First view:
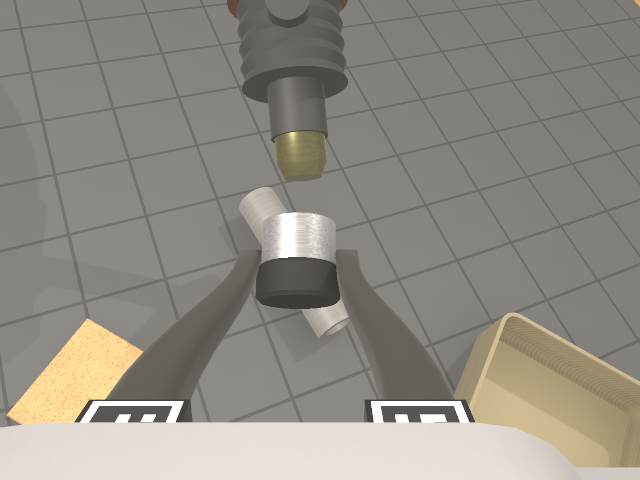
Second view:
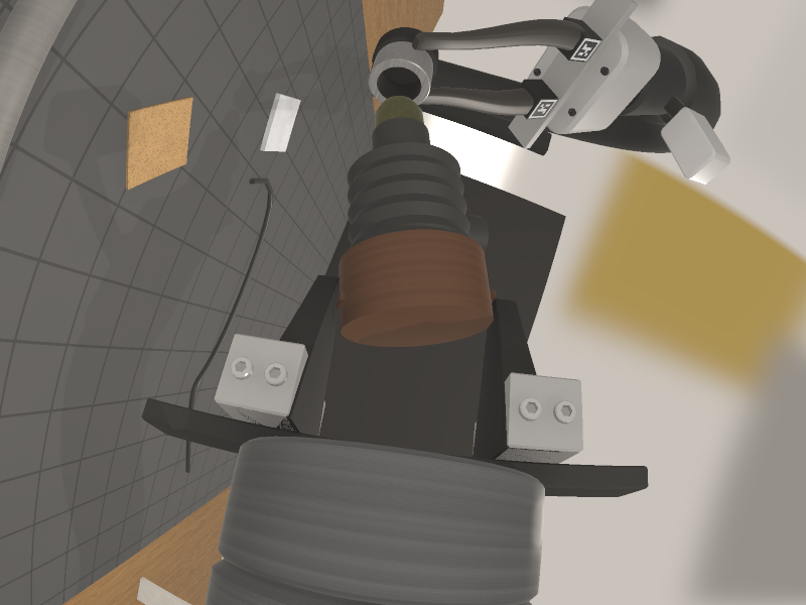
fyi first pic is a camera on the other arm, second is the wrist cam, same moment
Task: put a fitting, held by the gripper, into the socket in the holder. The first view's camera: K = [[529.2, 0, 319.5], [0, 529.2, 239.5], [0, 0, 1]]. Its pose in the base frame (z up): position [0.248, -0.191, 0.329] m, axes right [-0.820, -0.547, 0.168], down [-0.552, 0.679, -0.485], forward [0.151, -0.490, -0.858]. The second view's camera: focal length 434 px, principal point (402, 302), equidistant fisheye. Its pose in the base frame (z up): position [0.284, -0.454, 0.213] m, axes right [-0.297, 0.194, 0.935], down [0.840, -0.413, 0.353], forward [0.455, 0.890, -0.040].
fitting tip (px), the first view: (303, 177)
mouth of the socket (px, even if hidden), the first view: (299, 224)
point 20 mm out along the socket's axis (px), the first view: (299, 170)
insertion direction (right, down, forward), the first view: [0.00, 0.95, -0.30]
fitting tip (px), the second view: (397, 108)
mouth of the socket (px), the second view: (399, 85)
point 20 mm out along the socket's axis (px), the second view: (391, 115)
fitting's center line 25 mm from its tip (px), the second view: (402, 160)
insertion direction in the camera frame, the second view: [0.13, -0.88, 0.46]
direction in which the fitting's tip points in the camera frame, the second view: [-0.07, -0.95, 0.32]
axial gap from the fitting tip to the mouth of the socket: 0.0165 m
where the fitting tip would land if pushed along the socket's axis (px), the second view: (403, 84)
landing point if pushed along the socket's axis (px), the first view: (302, 222)
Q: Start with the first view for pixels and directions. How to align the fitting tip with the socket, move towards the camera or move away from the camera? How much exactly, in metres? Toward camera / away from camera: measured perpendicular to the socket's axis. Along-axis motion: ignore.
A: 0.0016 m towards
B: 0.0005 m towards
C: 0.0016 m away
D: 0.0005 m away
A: C
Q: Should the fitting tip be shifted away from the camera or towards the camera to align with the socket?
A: away
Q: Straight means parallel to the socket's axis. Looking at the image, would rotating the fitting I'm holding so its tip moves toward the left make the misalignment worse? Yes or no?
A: No
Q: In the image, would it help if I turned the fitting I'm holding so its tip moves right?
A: No
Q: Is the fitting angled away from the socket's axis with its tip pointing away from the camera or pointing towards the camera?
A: away
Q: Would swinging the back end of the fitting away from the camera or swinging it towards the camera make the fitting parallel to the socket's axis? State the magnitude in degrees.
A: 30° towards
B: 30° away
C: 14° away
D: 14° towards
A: C
